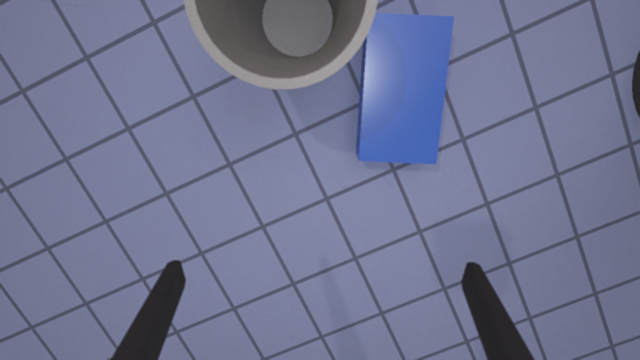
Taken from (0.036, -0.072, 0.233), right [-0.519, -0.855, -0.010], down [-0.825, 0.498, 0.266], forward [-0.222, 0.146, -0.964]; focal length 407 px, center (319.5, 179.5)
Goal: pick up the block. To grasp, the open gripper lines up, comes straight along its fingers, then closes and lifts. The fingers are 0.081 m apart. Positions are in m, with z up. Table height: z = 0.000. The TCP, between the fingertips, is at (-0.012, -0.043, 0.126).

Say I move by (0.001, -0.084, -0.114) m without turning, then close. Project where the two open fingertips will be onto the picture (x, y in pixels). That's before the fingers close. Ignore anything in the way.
(380, 91) and (534, 92)

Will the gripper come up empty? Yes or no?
Yes

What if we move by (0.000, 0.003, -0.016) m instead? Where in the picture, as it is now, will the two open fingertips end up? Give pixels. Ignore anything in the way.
(191, 252) and (438, 254)

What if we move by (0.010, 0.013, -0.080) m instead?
(205, 187) and (375, 188)

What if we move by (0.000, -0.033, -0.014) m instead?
(283, 200) and (544, 201)

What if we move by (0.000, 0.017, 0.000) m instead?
(136, 297) and (410, 299)

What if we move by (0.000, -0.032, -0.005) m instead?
(276, 212) and (557, 213)

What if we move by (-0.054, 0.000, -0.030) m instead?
(291, 341) and (499, 343)

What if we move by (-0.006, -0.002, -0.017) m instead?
(216, 256) and (461, 258)
